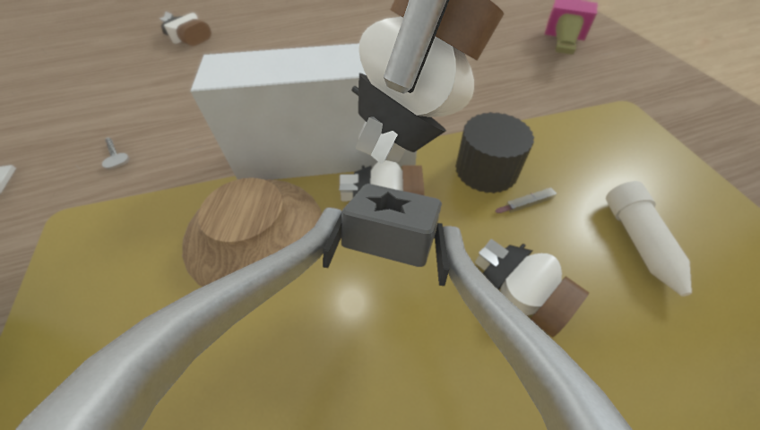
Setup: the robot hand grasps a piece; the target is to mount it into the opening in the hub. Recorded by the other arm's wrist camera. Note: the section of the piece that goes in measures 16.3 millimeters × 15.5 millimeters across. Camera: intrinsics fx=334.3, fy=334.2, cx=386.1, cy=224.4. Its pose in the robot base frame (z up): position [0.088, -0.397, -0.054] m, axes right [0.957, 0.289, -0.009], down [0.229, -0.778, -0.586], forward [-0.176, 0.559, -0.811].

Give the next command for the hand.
Swing the piece's back end 20 degrees left, pivoting on its tip. Twist it 20 degrees counterclockwise, as seen from its back end. Move the piece 6.9 mm right and 11.3 mm farther from the camera. Then guide it straight in.
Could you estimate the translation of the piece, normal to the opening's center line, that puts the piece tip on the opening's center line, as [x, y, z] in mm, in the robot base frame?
[4.1, 11.6, -5.0]
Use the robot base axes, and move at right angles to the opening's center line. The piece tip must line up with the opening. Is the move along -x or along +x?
+x
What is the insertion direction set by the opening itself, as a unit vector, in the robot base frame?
[0.00, -0.40, -0.92]
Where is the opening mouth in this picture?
[389, 202]
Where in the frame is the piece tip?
[375, 152]
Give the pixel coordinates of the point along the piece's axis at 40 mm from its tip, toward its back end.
[437, 27]
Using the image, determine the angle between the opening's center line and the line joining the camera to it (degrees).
62 degrees
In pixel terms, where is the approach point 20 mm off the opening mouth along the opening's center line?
[395, 154]
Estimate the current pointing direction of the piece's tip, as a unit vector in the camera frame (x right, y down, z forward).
[-0.44, 0.76, 0.48]
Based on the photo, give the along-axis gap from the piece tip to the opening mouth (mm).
23.9 mm
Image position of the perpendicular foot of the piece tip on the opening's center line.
[396, 144]
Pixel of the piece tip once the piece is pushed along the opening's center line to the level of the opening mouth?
[369, 214]
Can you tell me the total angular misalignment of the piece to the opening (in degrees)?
20 degrees
